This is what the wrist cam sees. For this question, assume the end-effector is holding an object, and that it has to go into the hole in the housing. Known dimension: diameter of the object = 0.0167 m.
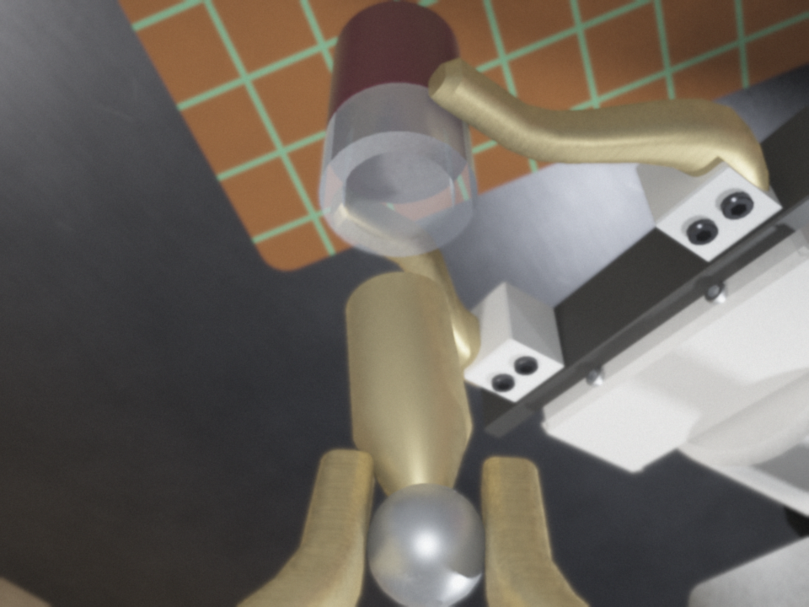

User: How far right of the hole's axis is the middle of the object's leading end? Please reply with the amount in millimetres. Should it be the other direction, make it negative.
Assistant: 0
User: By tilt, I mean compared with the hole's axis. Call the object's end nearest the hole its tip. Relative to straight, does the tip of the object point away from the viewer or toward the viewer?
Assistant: away
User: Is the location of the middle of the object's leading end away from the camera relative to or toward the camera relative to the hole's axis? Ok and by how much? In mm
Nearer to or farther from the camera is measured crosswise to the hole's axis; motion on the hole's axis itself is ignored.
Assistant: Away, 5 mm
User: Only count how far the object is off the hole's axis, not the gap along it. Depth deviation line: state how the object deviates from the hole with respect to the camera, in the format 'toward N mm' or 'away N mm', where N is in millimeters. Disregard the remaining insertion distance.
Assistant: away 5 mm
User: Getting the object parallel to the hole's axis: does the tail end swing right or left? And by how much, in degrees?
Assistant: Left, 5 degrees
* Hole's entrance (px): [398, 198]
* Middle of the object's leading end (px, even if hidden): [397, 307]
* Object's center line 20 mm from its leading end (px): [409, 404]
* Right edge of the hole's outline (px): [455, 198]
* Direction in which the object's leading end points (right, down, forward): [-0.09, -0.70, 0.71]
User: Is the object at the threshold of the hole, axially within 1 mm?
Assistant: No
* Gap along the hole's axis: 22 mm
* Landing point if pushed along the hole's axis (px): [396, 219]
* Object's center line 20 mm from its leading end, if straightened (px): [397, 408]
